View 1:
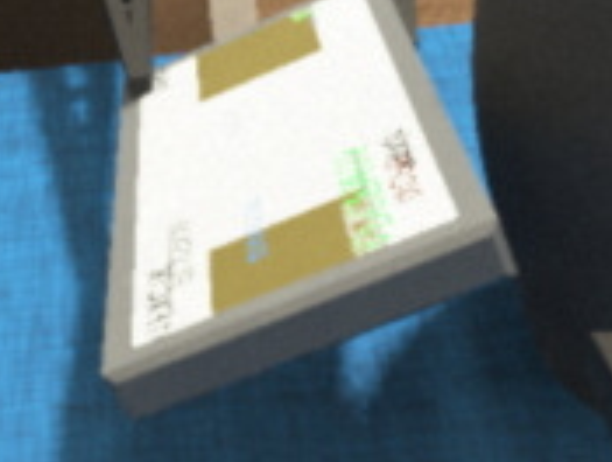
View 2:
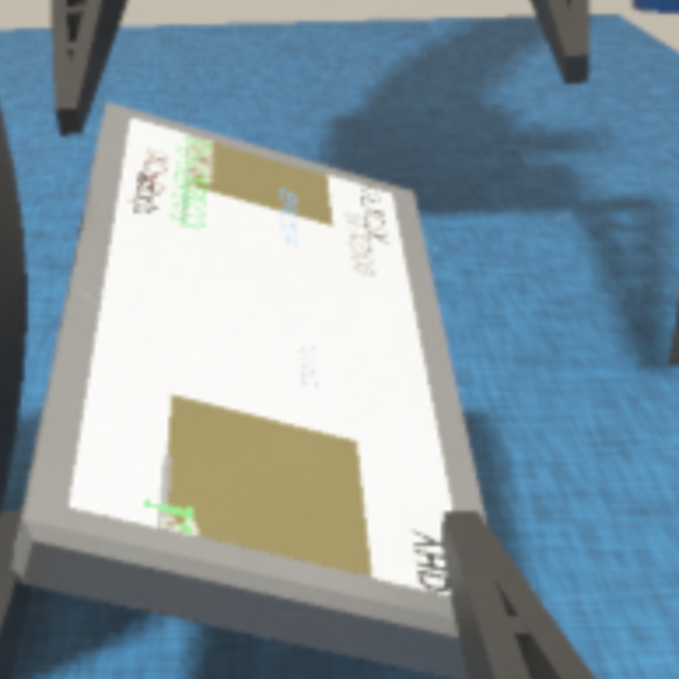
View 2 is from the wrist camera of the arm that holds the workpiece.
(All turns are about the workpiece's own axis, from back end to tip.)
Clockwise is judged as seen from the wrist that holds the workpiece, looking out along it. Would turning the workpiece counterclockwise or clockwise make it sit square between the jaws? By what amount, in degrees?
counterclockwise, 17°
